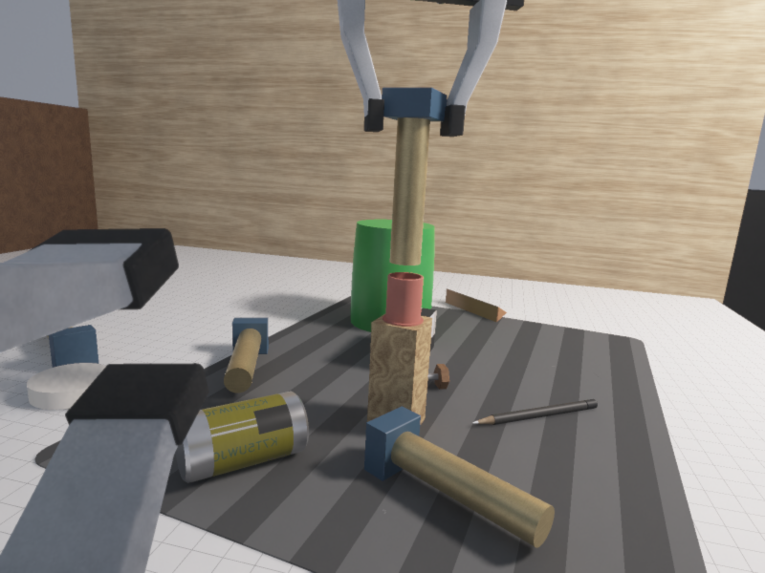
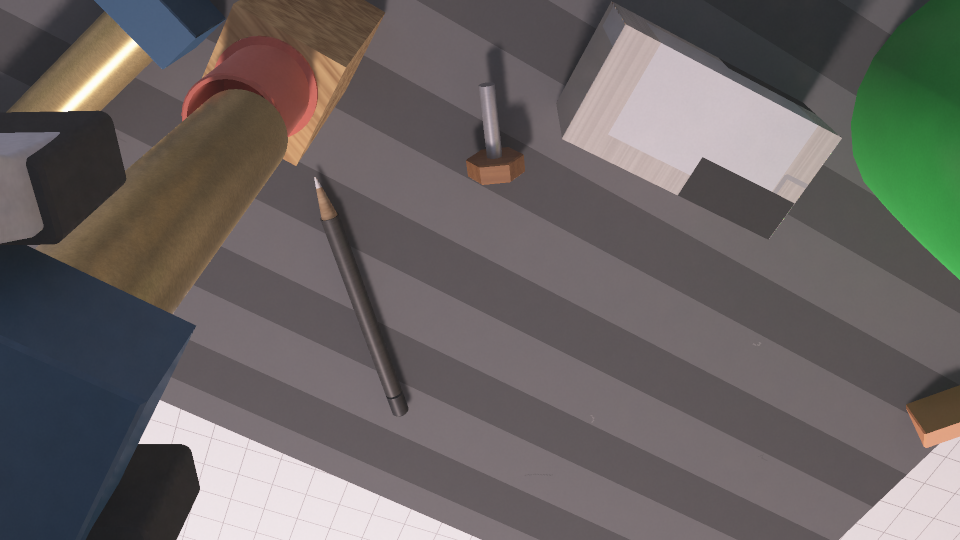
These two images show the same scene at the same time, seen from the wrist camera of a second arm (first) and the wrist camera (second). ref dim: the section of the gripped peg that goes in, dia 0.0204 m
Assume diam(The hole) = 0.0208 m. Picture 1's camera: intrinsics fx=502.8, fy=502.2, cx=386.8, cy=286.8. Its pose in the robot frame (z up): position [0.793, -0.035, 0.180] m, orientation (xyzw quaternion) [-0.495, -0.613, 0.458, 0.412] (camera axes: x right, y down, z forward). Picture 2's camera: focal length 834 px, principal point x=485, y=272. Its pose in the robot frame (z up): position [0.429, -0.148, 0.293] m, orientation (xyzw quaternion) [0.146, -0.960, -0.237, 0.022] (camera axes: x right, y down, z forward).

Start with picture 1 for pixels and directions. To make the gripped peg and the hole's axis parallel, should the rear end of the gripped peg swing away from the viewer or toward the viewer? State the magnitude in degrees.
0.0°

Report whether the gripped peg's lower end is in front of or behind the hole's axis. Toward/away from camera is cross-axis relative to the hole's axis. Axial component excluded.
Behind

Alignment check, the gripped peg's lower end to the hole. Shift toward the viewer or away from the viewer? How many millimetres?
Toward, 4.6 mm
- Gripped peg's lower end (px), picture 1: x=405, y=262
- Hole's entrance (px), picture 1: x=405, y=275
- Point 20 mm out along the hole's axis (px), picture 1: x=407, y=245
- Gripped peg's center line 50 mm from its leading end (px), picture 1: x=409, y=185
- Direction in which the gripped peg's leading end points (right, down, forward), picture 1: [-0.05, 0.97, 0.24]
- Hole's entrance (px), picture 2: x=231, y=123
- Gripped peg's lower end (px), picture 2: x=242, y=134
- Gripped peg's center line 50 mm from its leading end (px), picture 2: x=157, y=227
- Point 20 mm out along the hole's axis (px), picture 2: x=203, y=152
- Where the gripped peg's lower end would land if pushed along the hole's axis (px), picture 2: x=252, y=123
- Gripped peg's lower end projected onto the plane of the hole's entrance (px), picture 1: x=404, y=274
